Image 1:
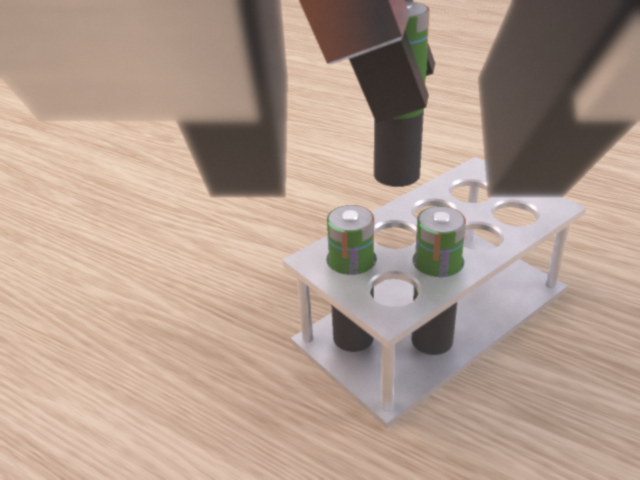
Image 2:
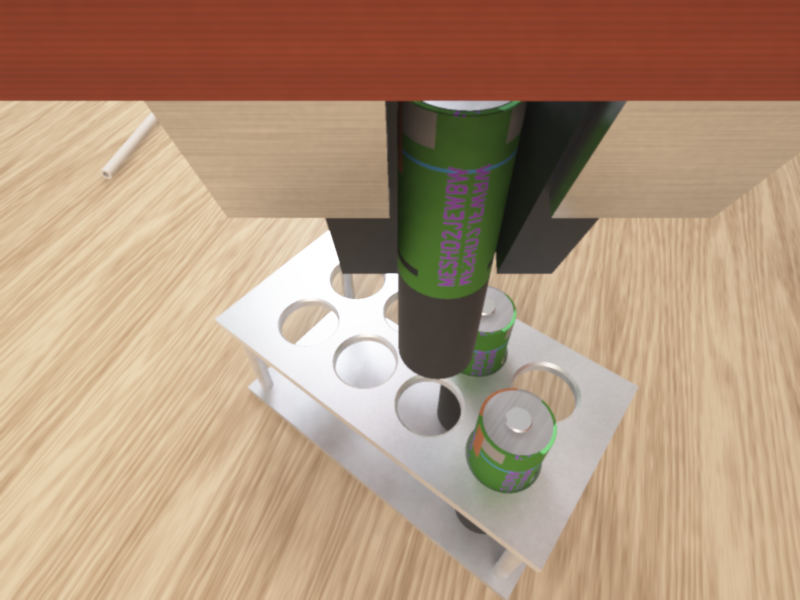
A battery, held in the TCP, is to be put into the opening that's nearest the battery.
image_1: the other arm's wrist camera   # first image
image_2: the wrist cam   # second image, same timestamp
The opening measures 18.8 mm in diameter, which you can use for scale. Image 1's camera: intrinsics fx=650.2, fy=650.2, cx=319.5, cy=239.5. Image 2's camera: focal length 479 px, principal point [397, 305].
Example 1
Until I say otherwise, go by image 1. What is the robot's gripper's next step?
It's lined up and straight, so push it straight in.
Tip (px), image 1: [396, 175]
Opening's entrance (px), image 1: [394, 233]
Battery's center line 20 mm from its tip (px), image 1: [398, 129]
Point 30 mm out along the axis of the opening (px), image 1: [396, 172]
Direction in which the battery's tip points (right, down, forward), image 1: [0.04, 0.80, 0.60]
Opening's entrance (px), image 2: [429, 404]
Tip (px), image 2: [435, 347]
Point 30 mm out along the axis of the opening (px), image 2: [436, 345]
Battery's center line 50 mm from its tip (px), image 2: [453, 172]
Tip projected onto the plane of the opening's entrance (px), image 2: [429, 403]
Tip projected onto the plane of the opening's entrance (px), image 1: [395, 234]
